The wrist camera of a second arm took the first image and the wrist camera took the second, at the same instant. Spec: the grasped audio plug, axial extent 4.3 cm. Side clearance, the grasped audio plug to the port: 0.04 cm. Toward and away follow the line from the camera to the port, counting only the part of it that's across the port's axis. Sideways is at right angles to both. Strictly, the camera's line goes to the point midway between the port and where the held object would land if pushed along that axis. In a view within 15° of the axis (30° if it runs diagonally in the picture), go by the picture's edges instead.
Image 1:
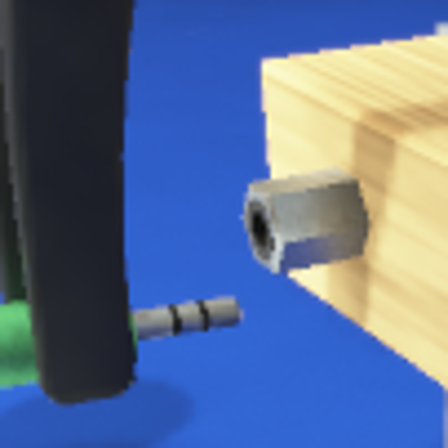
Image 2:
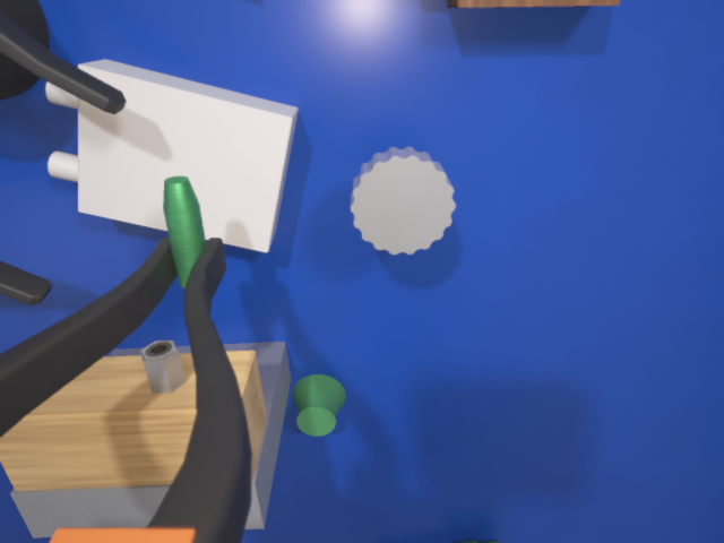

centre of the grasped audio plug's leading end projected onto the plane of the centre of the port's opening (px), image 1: (239, 310)
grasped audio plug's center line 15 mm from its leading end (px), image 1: (116, 329)
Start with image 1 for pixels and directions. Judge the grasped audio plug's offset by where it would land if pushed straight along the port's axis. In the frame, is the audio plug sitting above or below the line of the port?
Below
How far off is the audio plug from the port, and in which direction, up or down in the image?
8.3 mm down
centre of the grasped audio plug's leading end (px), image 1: (237, 310)
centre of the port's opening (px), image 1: (260, 229)
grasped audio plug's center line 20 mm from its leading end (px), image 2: (191, 261)
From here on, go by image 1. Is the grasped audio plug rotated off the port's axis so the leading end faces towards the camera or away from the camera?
towards
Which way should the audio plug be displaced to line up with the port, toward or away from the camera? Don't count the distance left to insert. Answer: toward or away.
toward
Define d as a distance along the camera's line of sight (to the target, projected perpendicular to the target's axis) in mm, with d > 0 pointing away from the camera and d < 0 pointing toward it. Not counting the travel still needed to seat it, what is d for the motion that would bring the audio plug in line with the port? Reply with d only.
-12.9
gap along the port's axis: 0.2 mm
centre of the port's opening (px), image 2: (158, 349)
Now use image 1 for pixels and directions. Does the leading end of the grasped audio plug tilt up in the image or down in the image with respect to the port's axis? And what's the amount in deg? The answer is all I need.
4° down
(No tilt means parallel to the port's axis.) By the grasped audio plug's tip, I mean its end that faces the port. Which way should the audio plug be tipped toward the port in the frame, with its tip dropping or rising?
rising
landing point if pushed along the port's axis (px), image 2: (203, 322)
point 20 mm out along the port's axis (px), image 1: (88, 265)
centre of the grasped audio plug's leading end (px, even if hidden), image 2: (203, 321)
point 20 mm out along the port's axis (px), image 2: (140, 284)
